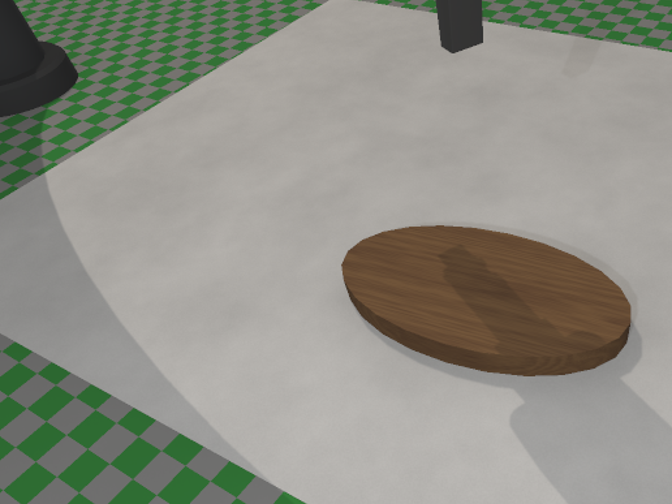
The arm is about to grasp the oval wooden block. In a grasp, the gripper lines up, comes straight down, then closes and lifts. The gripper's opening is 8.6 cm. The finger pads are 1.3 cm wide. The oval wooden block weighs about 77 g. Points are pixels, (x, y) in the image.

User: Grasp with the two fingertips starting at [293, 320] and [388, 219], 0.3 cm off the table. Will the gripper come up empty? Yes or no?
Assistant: Yes
